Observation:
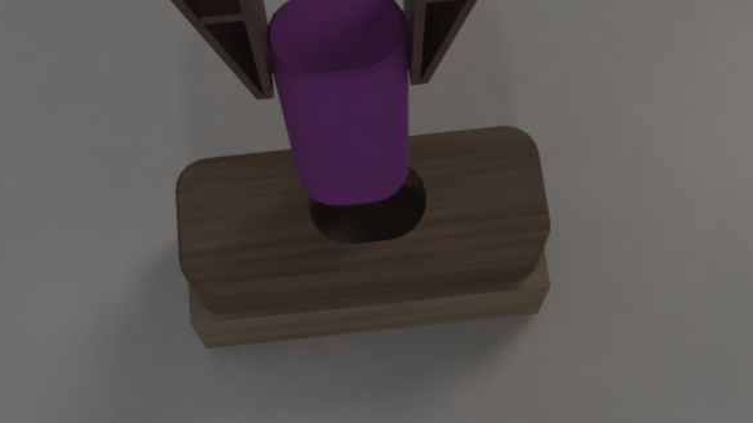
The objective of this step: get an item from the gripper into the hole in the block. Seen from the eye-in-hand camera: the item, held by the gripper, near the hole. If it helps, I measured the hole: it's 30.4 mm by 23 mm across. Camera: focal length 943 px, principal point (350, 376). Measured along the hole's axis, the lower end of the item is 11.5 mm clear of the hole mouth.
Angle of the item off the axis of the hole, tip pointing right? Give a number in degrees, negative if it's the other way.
1

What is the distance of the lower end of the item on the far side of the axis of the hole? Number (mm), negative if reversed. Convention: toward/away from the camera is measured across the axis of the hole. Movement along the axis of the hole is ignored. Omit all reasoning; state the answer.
3.2

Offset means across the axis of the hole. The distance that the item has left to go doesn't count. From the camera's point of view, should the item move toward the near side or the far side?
Toward the near side.

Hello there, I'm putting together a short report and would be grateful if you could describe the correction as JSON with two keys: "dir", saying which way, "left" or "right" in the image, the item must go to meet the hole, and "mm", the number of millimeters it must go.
{"dir": "right", "mm": 3.0}

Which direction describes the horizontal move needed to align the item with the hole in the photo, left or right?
Right

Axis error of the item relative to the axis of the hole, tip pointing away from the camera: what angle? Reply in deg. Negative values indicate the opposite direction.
-1

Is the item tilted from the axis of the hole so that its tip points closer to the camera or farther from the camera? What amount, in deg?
closer, 1°

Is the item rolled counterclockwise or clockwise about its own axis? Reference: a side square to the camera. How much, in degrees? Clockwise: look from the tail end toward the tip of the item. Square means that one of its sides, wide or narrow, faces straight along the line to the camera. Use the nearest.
clockwise, 2°
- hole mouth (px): (367, 200)
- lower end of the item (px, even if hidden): (353, 169)
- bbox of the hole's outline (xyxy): [308, 158, 426, 243]
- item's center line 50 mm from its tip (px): (337, 46)
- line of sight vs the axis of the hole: 26°
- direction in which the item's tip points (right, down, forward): [0.06, 0.27, 0.96]
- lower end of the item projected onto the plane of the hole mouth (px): (354, 190)
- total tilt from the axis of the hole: 1°
